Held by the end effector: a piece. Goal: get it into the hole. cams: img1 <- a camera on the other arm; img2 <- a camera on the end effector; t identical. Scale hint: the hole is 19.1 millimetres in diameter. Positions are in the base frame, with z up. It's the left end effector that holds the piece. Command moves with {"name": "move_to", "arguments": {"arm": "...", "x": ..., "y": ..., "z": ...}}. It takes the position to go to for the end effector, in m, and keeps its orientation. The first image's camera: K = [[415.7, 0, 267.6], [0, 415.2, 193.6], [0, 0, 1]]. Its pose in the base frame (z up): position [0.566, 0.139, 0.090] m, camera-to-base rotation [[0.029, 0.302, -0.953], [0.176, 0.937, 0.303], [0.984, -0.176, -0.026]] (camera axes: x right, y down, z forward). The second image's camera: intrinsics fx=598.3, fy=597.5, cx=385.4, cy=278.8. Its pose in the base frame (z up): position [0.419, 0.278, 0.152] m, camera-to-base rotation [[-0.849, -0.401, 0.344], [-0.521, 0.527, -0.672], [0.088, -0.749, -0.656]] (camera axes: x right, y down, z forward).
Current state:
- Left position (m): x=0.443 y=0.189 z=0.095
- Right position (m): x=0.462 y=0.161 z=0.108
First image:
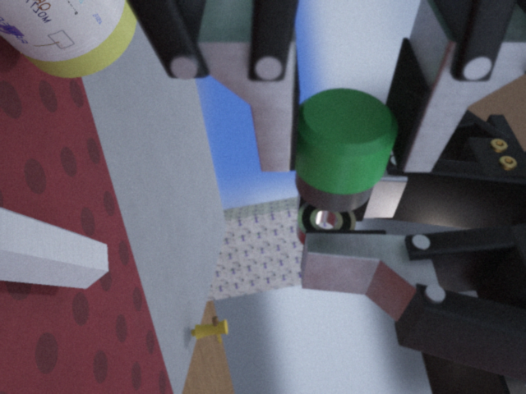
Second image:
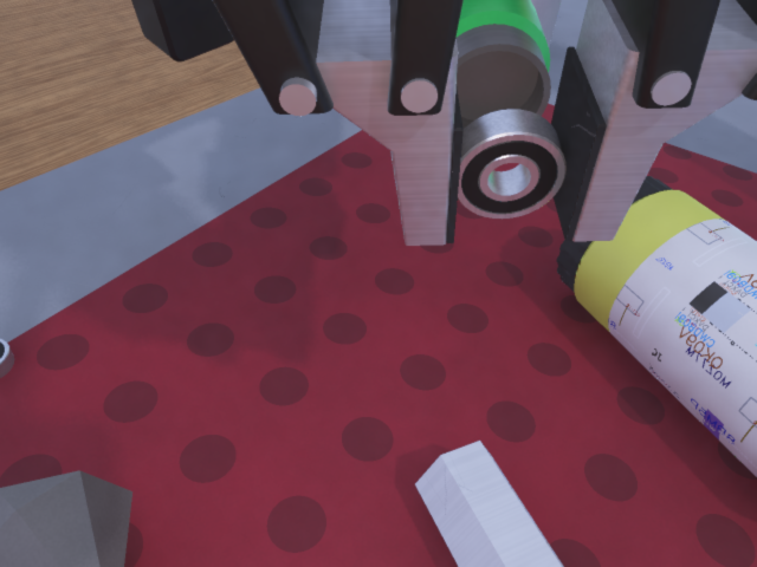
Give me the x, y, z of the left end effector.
x=0.443 y=0.189 z=0.095
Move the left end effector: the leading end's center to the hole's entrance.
{"name": "move_to", "arguments": {"arm": "left", "x": 0.452, "y": 0.174, "z": 0.097}}
